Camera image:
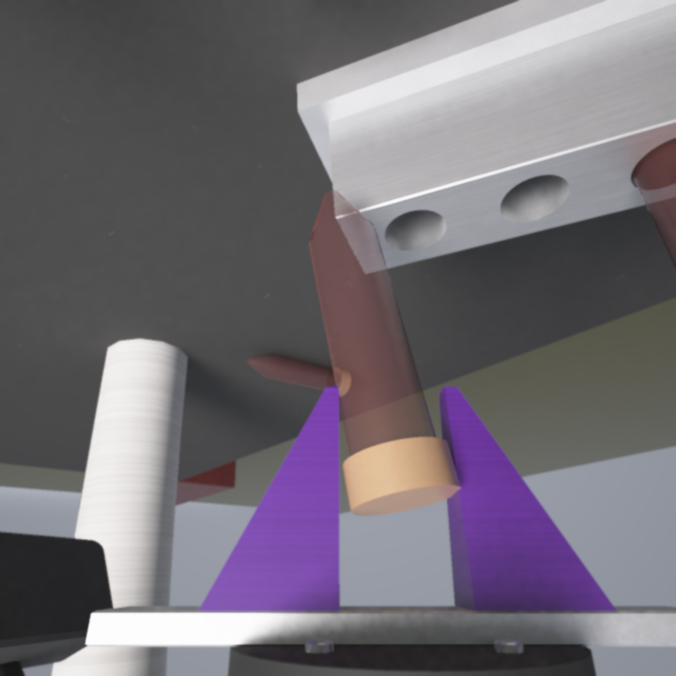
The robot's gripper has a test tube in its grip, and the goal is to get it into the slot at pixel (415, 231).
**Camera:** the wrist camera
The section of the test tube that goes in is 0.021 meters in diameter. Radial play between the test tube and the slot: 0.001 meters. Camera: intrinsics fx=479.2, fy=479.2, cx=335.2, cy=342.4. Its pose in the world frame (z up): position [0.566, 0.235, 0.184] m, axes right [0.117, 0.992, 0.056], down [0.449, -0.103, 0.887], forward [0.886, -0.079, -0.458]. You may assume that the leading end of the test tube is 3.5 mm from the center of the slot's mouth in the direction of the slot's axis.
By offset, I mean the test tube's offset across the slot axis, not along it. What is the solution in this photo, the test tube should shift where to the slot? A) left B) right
B

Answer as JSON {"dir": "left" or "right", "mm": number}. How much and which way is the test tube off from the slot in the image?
{"dir": "left", "mm": 26.9}

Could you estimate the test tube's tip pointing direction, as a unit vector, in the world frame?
[0.03, -0.12, -0.99]

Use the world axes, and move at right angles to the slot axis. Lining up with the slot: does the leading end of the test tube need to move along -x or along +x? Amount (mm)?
26.7 mm +x

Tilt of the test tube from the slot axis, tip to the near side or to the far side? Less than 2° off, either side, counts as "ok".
ok

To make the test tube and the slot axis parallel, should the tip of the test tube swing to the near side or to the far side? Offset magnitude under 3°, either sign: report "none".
none

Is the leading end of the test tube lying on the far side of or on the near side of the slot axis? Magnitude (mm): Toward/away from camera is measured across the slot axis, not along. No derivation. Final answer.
27.9 mm to the near side

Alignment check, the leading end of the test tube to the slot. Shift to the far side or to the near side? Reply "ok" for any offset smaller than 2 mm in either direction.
Far side

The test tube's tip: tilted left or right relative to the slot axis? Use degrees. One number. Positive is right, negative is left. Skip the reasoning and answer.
-7

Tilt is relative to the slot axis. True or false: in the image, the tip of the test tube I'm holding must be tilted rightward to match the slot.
True

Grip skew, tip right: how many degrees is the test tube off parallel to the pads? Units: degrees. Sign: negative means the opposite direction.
-10

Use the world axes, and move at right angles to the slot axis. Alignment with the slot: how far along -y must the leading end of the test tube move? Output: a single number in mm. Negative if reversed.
-28.1

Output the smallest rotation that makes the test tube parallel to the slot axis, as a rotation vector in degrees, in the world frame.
[7, 2, 0]

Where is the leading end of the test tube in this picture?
(332, 196)

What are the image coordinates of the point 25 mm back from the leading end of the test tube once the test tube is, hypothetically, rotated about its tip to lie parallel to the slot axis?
(336, 258)

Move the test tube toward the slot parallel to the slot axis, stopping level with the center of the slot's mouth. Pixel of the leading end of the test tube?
(331, 188)

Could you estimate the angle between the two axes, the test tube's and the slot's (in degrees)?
7
